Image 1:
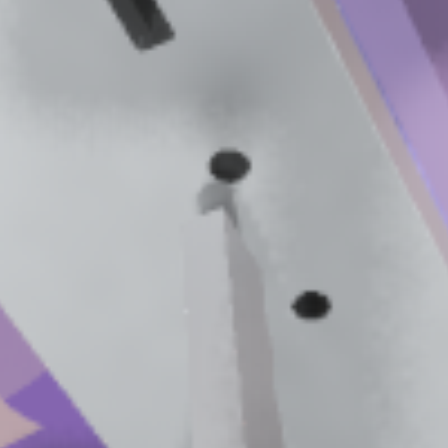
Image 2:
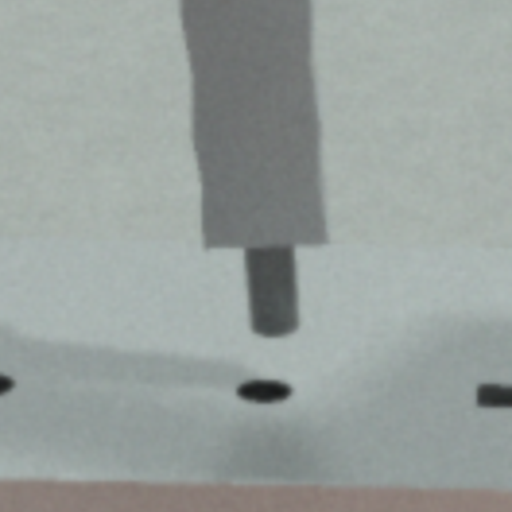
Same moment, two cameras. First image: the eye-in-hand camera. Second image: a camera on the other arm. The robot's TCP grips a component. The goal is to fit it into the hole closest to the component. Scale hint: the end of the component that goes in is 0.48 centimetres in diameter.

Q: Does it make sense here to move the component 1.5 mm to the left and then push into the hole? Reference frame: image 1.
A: Not yet. That move goes the wrong way. Swing the component's back end 5° to the left and 2° toward the viewer, pivoting on its tip. Move the component 1.5 mm to the right. Then guide it straight in.
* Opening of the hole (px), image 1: x=229, y=166
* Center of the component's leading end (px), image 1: x=216, y=195
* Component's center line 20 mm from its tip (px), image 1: x=227, y=316
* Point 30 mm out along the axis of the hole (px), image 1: x=226, y=340
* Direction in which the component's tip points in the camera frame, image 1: [-0.11, -0.51, 0.85]
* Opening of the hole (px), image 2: x=264, y=391
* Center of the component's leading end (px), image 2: x=275, y=326
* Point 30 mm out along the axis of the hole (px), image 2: x=262, y=87
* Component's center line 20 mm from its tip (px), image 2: x=259, y=128
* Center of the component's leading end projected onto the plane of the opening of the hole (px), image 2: x=275, y=386
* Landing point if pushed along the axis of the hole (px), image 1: x=217, y=164
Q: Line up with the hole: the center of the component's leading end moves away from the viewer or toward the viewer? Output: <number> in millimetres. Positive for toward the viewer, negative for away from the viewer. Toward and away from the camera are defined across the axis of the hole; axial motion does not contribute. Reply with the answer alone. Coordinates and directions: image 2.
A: 1.1
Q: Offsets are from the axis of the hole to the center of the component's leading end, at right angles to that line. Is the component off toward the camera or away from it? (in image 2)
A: away
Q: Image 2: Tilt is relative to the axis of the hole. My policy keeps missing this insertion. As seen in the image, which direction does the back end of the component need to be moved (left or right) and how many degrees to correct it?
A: Right, 4 degrees
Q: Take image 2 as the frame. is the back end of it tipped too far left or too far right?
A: left
